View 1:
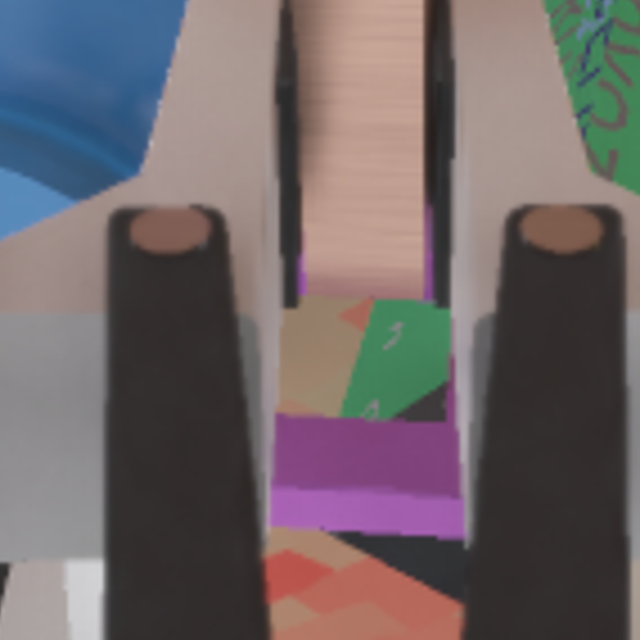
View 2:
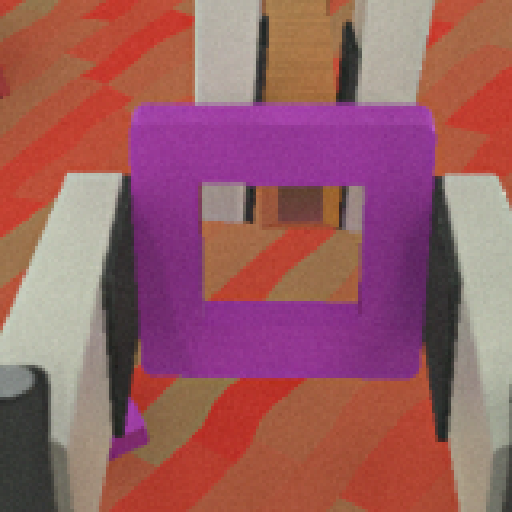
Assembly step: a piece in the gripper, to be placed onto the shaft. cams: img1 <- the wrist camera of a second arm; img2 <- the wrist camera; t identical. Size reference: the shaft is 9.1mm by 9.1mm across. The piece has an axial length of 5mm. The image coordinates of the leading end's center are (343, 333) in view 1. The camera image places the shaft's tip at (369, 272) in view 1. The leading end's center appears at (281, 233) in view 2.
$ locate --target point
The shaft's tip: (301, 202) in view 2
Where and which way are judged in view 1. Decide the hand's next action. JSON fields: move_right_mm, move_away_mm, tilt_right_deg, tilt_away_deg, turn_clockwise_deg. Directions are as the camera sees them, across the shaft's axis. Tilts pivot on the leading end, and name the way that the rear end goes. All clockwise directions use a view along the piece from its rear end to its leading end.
{"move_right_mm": 2.2, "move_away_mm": -0.3, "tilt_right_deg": 1, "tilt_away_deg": 0, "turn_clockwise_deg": 0}
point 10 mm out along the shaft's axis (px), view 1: (371, 356)
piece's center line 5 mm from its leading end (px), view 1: (344, 373)
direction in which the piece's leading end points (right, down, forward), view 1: [-0.01, -0.75, -0.66]
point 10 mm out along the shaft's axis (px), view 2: (302, 246)
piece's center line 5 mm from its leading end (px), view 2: (281, 256)
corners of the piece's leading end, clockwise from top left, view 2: (132, 101), (433, 103), (416, 353), (145, 350)
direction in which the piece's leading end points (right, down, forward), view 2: [0.02, -0.54, 0.84]
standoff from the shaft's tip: 7 mm
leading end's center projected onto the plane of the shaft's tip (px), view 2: (281, 202)
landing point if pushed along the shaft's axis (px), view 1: (341, 271)
